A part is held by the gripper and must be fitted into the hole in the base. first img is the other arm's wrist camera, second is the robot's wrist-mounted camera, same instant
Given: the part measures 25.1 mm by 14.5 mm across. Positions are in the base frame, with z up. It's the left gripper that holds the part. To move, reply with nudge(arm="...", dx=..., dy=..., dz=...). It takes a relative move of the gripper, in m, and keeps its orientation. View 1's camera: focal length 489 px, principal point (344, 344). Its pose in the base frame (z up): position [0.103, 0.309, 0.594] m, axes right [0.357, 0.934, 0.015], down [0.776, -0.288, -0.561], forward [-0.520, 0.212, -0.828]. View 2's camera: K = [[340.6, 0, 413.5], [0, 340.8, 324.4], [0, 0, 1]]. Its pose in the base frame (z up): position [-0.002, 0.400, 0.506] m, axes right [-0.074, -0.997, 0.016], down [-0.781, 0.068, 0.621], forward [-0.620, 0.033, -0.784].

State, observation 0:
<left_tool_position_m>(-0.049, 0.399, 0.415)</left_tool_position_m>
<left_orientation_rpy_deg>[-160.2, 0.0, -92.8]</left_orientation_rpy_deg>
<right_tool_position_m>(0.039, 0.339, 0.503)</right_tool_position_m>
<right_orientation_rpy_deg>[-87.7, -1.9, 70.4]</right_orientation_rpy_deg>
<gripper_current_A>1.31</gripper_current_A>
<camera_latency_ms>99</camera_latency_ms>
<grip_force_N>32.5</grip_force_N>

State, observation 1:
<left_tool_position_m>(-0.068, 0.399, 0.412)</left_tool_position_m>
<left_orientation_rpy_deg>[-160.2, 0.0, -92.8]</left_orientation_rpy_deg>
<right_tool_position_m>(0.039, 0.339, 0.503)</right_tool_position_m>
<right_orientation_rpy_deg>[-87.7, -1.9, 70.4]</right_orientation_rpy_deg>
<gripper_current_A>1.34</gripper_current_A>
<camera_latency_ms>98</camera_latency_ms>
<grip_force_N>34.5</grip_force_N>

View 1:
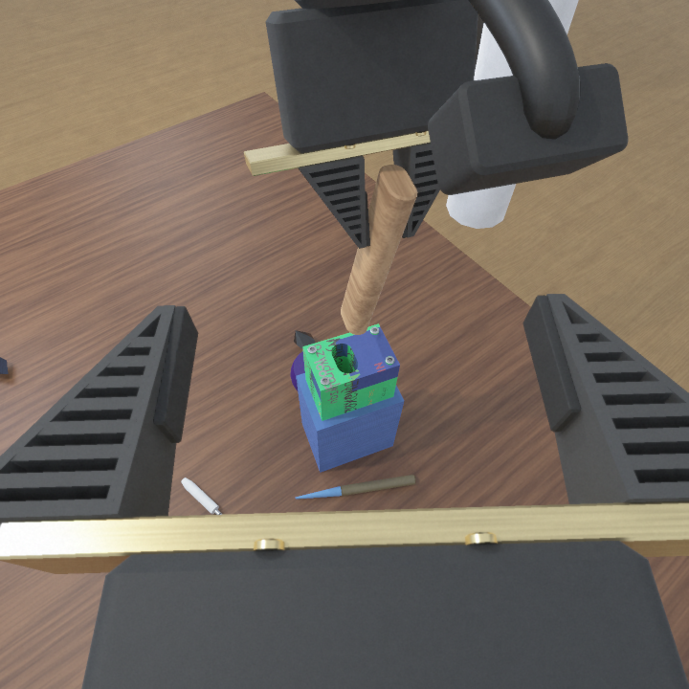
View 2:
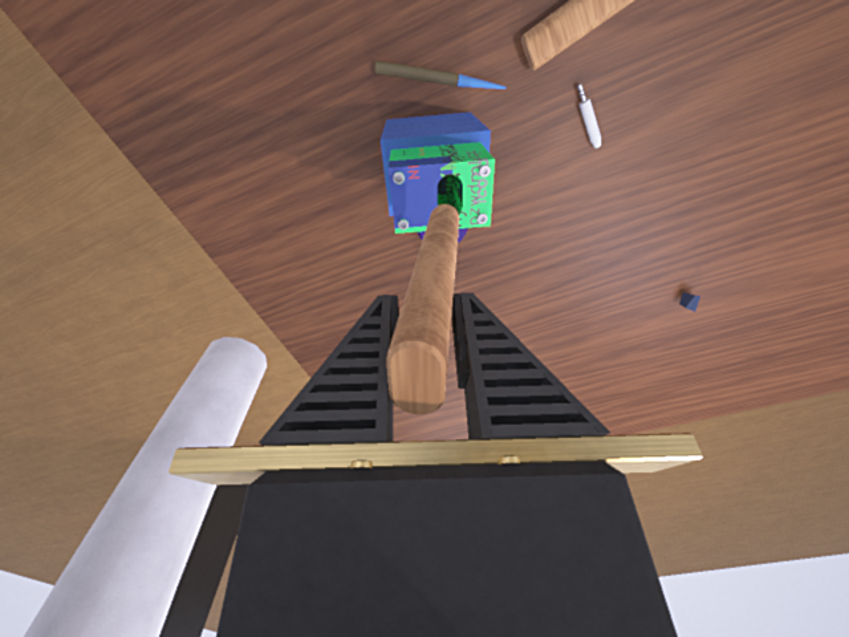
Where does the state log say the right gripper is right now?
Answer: (0.039, 0.339, 0.503)
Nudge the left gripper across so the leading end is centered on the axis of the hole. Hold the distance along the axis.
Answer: nudge(arm="left", dx=0.003, dy=-0.007, dz=0.000)
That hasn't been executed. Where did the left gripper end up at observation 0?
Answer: (-0.049, 0.399, 0.415)
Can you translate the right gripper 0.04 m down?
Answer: nudge(arm="right", dx=0.000, dy=0.000, dz=-0.040)
